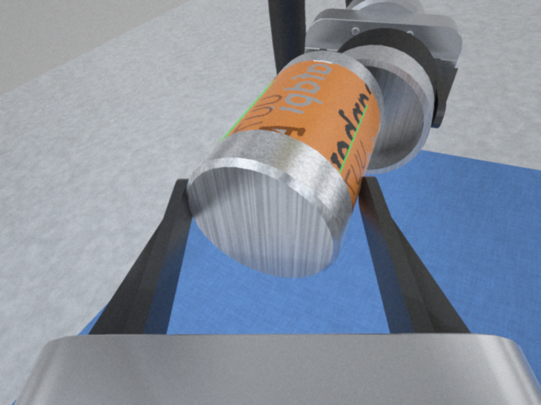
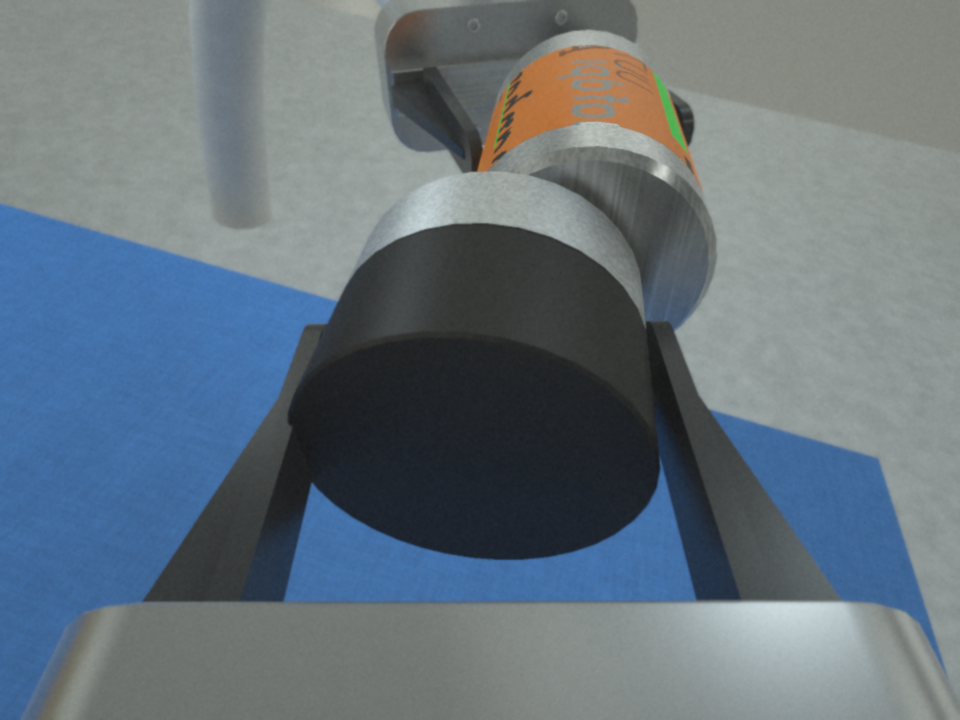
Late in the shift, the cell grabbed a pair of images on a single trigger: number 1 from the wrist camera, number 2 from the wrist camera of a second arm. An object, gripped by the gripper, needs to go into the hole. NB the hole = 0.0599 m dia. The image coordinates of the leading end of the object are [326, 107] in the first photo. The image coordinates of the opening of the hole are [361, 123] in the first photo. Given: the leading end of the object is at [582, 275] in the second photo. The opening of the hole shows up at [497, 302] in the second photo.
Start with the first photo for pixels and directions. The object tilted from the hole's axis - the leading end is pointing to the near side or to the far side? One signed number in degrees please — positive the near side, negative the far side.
+1

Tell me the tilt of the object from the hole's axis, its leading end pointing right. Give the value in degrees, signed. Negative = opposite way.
-1

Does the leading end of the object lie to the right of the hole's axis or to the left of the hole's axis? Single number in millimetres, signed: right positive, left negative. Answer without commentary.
-20.4

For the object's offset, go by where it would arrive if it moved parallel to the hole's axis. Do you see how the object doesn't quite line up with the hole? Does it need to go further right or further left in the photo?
It needs to go further right.

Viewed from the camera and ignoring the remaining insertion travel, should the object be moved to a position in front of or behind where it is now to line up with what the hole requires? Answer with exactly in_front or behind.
behind

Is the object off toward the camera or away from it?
toward

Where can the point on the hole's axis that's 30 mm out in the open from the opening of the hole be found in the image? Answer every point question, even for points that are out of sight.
[347, 154]

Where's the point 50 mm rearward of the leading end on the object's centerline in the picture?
[293, 164]

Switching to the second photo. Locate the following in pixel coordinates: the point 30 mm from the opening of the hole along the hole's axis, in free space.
[509, 233]

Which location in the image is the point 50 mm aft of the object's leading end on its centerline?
[580, 176]

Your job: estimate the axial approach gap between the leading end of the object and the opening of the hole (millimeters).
3.1 mm

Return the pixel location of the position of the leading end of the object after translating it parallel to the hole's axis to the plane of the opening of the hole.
[582, 283]

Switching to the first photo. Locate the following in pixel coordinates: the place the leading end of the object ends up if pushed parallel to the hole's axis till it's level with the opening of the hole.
[327, 104]

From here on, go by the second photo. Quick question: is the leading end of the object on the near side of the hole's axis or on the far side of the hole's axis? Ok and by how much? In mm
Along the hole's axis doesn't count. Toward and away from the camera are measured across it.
near side, 7.5 mm

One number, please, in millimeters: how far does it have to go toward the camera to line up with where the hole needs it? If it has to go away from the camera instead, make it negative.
-7.5 mm
